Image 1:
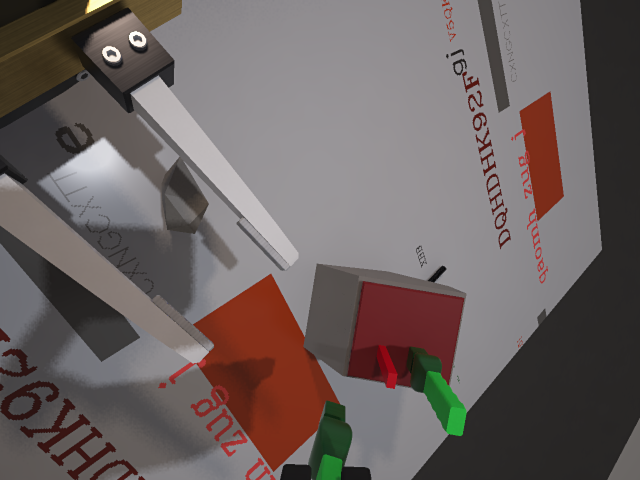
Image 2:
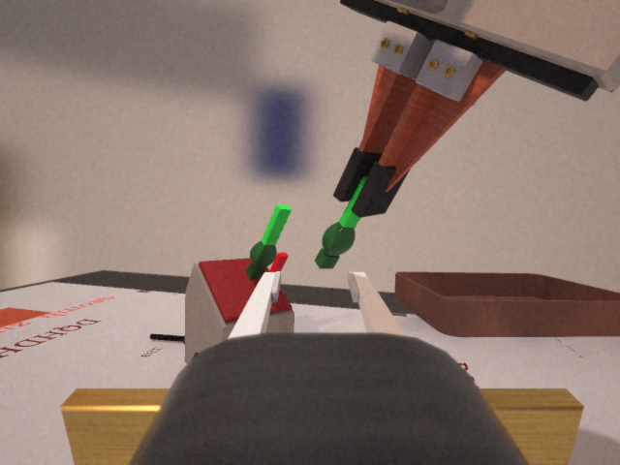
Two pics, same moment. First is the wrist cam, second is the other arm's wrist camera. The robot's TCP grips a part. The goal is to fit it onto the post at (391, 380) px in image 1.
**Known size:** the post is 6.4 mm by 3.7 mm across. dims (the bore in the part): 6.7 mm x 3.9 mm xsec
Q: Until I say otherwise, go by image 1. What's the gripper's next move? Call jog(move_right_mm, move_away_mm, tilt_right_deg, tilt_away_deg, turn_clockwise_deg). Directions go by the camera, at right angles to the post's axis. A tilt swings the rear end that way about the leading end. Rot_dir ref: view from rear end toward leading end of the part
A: jog(25.9, -6.2, 0, 0, -7)

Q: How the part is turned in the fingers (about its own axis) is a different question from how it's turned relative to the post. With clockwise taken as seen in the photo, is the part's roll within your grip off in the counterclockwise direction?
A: No

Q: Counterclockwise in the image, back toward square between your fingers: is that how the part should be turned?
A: Yes
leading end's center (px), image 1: (332, 415)
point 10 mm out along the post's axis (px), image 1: (395, 391)
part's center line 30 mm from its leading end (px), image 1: (328, 467)
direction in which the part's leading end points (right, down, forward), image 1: [0.06, -0.04, 1.00]
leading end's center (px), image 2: (323, 264)
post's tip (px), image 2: (283, 254)
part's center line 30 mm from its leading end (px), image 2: (345, 227)
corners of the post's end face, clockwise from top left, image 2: (277, 252), (285, 252), (288, 255), (280, 256)
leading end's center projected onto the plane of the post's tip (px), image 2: (316, 276)
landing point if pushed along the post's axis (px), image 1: (332, 402)

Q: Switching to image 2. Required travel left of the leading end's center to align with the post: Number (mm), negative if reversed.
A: 26

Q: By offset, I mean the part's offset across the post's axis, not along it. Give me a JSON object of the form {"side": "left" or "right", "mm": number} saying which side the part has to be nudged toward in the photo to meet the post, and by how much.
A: {"side": "left", "mm": 26}
